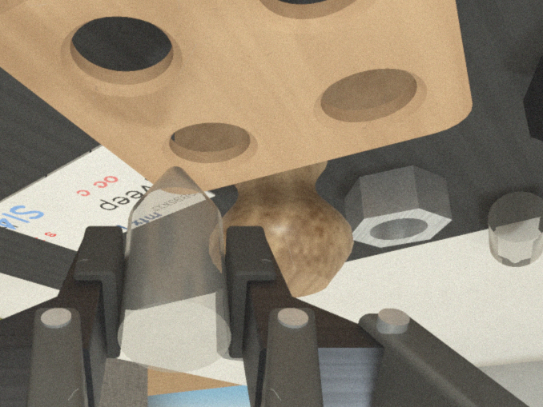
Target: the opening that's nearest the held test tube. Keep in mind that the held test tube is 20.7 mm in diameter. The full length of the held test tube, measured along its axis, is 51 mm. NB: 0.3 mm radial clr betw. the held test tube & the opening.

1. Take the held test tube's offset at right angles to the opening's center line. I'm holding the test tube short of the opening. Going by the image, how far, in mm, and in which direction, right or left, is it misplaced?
8.7 mm, left
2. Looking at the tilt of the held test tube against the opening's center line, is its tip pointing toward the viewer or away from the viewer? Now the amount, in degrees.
26° away
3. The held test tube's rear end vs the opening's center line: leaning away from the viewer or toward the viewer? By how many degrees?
26° toward
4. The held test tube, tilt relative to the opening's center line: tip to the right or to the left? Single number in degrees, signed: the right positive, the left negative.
0
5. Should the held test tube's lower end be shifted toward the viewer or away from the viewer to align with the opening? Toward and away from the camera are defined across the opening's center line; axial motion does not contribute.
away
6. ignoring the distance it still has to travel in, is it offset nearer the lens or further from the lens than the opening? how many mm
nearer the lens, 10.4 mm
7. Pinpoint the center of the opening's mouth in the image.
(209, 149)
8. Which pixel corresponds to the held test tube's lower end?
(175, 175)
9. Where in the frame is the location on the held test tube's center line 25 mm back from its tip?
(174, 245)
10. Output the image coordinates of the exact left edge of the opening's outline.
(169, 150)
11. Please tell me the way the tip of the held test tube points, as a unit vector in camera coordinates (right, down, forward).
[0.01, -0.72, 0.70]
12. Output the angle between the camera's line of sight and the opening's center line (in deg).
60
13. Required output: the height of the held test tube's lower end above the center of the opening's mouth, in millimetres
13.0
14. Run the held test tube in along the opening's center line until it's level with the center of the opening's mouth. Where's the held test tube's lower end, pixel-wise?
(175, 128)
